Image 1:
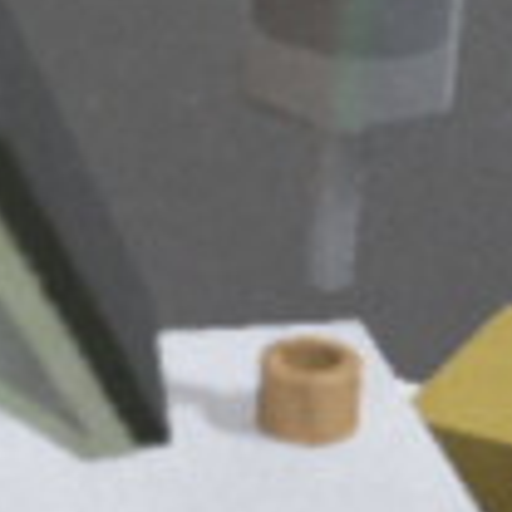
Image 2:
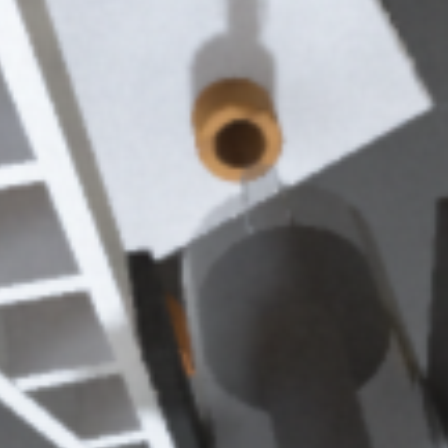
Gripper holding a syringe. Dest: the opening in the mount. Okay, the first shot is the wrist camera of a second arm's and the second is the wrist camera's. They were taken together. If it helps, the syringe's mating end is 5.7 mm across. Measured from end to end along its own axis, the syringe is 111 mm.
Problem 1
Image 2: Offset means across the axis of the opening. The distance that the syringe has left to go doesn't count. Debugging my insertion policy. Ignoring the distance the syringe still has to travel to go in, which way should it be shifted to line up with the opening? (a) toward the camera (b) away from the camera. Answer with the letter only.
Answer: a
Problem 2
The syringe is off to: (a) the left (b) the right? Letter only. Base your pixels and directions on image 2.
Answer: b
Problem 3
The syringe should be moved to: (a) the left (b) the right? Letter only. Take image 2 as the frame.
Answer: a
